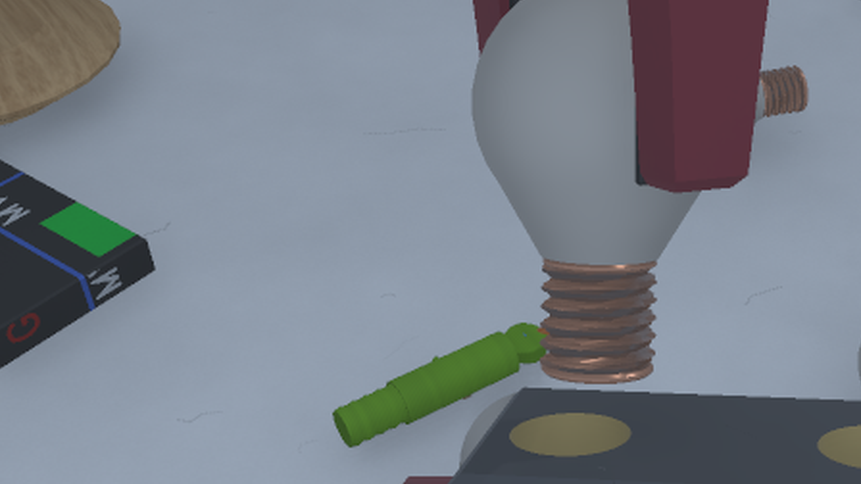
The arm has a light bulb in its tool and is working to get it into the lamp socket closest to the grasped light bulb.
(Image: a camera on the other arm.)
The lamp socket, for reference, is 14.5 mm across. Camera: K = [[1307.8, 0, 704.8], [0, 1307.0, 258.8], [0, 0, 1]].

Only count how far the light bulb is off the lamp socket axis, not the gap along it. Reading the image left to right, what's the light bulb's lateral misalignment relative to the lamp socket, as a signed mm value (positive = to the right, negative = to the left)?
+3.3 mm

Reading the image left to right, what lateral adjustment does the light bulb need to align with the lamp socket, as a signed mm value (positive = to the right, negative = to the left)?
-3.3 mm

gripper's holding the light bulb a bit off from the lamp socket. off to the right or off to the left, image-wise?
to the right

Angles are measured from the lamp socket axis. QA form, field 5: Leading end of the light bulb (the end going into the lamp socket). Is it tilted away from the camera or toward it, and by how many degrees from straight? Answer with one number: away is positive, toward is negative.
-4°

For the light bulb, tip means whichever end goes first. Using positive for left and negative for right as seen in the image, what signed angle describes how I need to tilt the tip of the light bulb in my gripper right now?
-2°

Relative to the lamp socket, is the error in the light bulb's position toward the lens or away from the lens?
Away from the lens
